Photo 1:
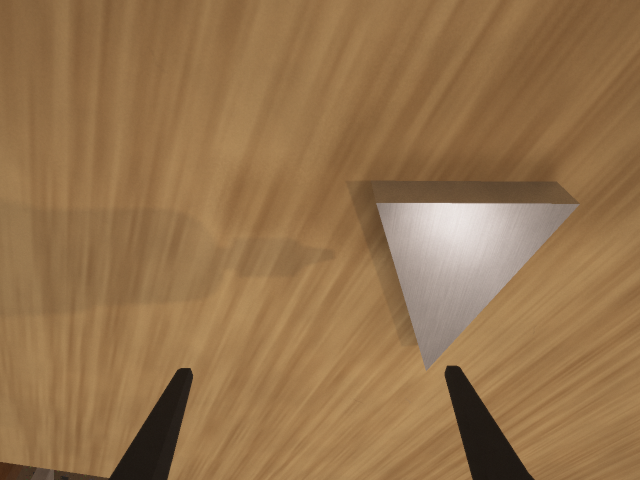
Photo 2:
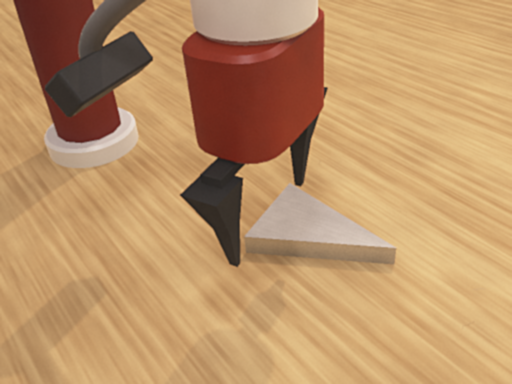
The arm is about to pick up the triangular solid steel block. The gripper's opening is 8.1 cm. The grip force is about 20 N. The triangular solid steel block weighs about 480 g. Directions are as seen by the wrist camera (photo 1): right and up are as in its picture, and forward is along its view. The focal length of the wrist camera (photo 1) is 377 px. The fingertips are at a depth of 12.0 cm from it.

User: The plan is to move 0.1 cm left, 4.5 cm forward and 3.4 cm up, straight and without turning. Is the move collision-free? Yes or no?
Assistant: No

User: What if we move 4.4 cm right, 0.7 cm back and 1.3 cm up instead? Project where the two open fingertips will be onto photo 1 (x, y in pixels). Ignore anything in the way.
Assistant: (332, 336) and (601, 334)

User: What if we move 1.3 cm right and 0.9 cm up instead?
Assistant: (232, 342) and (486, 339)

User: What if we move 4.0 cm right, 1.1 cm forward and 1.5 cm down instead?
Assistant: (317, 405) and (549, 402)

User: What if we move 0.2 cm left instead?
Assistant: (186, 371) and (440, 369)
